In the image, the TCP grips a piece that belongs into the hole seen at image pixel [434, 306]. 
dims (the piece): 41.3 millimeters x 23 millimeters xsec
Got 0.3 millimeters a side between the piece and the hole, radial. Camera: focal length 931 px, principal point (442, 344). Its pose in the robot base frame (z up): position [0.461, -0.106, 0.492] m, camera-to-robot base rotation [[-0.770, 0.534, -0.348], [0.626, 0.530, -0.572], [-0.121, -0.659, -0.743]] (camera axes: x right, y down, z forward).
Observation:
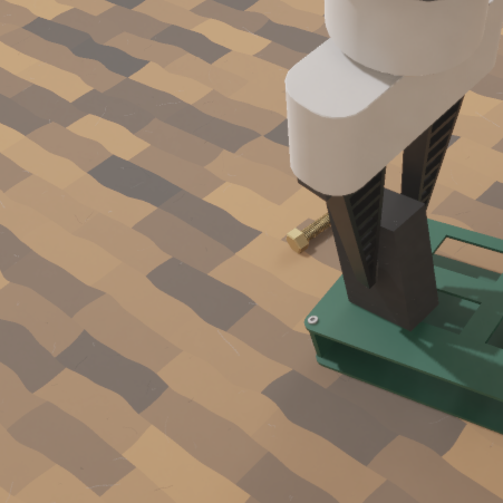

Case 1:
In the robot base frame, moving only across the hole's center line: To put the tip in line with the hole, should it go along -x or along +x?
-x
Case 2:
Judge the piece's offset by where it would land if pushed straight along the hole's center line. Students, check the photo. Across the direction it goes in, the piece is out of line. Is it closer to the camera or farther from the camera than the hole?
Farther
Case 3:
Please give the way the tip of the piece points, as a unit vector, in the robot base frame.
[0.04, 0.01, -1.00]
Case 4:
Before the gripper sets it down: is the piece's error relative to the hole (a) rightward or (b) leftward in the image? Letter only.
b
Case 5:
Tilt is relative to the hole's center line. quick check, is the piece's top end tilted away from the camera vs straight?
yes
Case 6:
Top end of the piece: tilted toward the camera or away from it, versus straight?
Away
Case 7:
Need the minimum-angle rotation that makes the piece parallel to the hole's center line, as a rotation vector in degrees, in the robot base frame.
[-1, 2, 0]
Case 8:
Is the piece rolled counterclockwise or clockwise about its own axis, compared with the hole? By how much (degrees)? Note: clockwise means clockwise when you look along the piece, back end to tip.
8 degrees clockwise
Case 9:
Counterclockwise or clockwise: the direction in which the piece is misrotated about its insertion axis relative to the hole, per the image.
clockwise
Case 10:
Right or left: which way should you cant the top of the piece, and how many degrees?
Left, 2 degrees
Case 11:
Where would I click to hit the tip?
(393, 302)
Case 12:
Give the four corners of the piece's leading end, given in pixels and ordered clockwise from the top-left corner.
(348, 301), (377, 275), (439, 304), (410, 331)
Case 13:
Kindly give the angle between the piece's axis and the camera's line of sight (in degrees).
47
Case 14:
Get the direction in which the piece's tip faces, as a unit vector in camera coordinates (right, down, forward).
[0.10, 0.69, 0.72]
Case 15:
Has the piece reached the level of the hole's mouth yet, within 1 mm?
Yes
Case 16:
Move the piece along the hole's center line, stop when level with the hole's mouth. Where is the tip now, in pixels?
(393, 303)
